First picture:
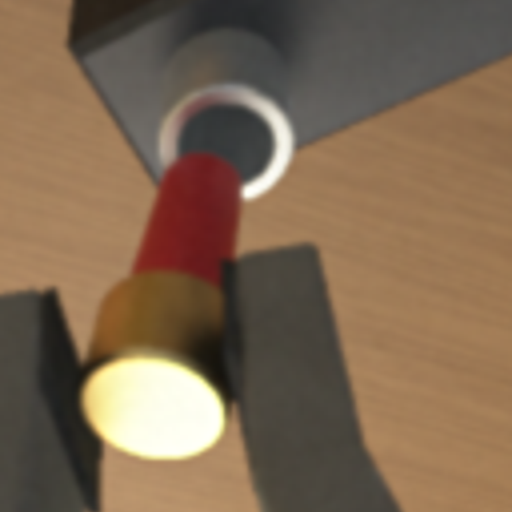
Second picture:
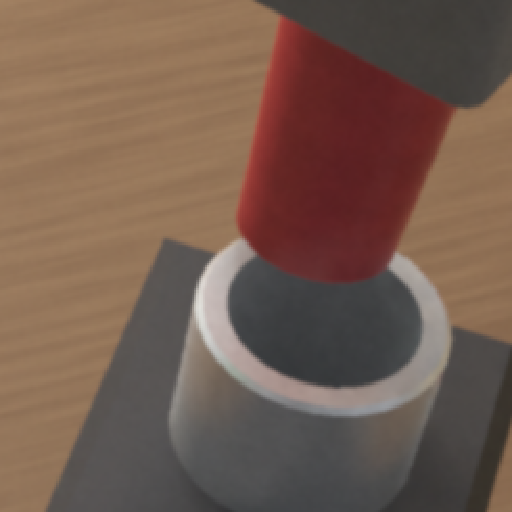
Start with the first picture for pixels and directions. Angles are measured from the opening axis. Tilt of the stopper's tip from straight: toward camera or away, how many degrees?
Toward, 2°
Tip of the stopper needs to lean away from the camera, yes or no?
Yes
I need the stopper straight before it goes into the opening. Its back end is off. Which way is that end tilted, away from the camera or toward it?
Away from the camera.
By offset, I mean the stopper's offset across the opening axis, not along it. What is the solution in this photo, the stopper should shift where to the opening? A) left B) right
B
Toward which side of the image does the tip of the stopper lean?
Right
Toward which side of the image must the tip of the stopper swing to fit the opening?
Left
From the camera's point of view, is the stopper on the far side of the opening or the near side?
The far side
